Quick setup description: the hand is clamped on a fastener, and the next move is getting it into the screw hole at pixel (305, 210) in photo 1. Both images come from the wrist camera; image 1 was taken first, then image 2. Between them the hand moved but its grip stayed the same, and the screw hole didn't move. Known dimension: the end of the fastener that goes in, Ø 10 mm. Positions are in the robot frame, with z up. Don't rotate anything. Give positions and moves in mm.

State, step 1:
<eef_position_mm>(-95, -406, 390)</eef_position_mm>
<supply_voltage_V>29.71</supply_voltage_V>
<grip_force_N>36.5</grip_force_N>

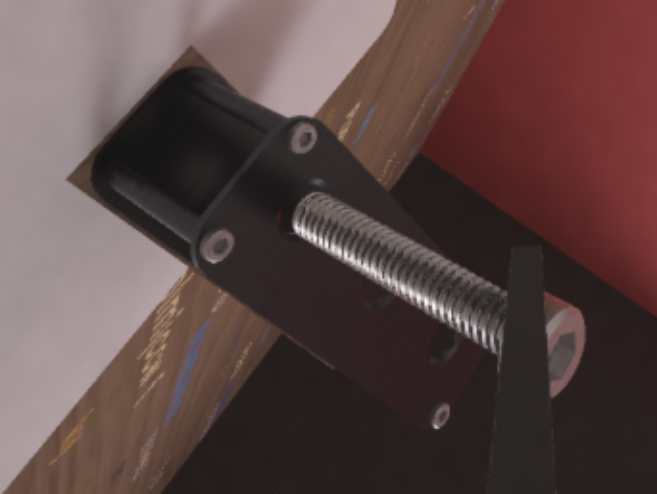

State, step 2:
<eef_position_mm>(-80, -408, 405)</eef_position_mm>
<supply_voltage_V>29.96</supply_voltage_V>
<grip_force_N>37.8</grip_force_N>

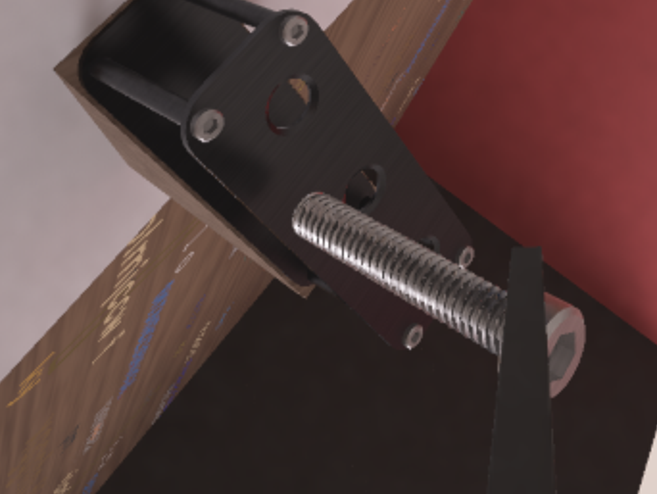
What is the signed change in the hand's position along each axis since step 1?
(15, -2, 15)
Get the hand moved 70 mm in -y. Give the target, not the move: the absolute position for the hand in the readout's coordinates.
(-80, -478, 405)
